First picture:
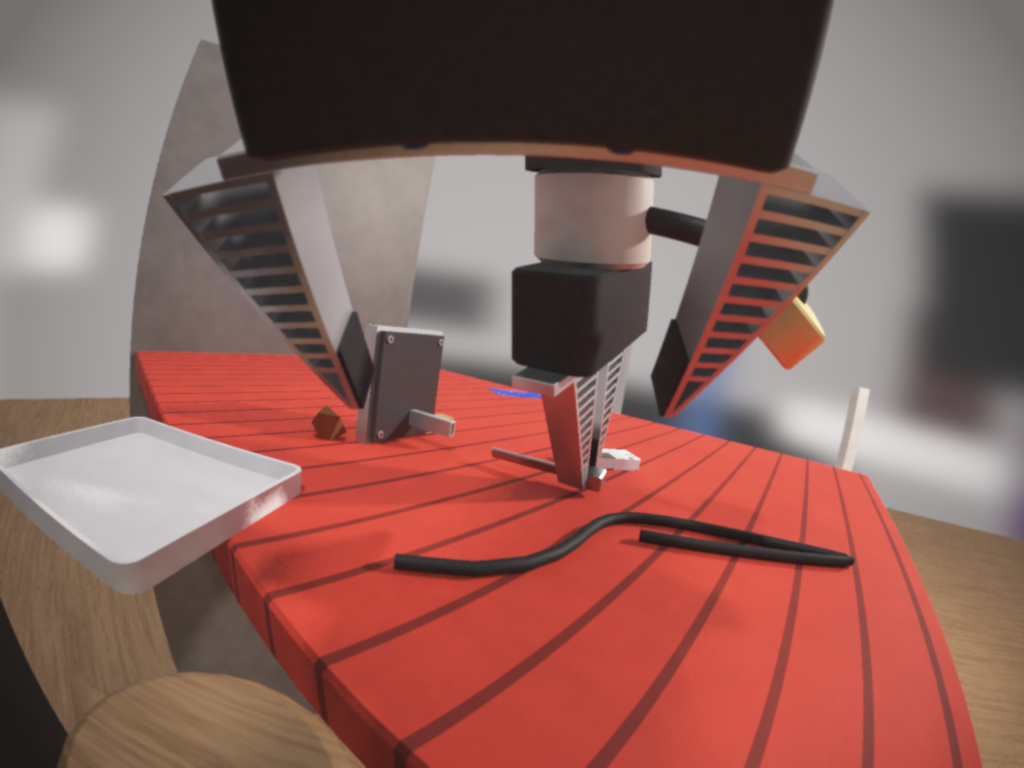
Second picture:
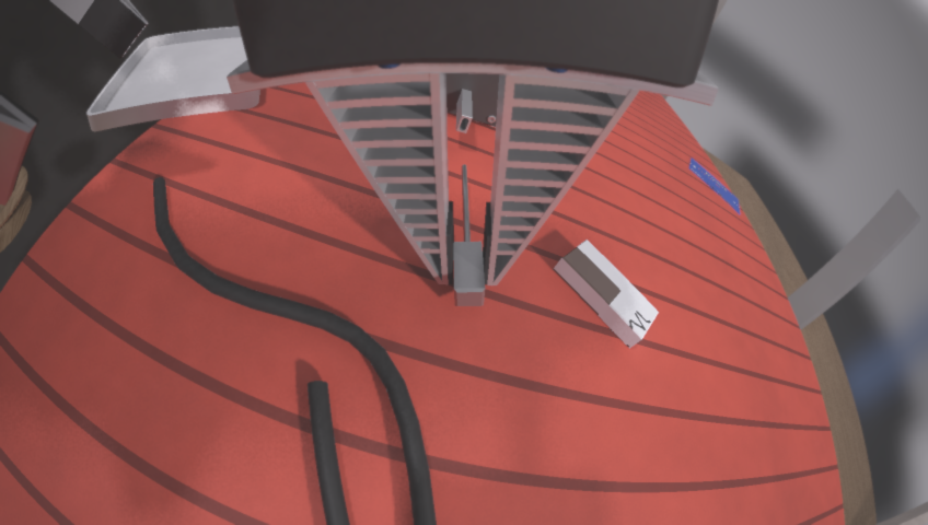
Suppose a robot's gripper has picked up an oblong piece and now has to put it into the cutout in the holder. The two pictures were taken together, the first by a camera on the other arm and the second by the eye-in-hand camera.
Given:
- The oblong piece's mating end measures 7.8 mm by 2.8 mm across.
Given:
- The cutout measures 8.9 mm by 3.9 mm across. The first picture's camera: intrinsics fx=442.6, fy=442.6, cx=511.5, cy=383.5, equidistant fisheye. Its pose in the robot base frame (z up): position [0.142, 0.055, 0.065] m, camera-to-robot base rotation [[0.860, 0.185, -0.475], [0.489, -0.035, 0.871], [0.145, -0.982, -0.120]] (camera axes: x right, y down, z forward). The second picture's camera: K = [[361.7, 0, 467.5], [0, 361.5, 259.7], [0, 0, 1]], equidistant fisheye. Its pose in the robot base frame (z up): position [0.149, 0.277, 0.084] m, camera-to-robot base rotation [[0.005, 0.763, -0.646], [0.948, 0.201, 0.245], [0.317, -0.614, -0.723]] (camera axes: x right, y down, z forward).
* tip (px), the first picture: [492, 452]
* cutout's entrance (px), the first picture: [452, 429]
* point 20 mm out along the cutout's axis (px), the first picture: [475, 436]
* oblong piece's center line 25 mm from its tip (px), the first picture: [524, 460]
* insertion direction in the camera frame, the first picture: [-0.86, -0.18, 0.48]
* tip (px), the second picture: [464, 170]
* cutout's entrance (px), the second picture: [464, 124]
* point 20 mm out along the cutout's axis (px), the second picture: [463, 142]
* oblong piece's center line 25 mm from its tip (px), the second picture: [465, 201]
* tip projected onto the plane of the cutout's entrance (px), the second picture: [464, 137]
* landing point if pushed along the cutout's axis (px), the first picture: [453, 439]

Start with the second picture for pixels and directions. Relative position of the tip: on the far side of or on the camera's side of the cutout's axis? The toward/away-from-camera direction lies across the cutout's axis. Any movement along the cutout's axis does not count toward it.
far side

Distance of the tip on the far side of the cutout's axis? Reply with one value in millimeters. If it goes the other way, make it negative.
8.7

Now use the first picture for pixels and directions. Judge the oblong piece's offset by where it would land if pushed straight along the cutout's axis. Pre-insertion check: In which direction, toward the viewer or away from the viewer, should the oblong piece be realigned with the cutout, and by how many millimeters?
Toward the viewer, 5.2 mm

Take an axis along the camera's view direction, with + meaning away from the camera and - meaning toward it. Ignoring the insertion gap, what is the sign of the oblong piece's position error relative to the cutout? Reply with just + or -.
+
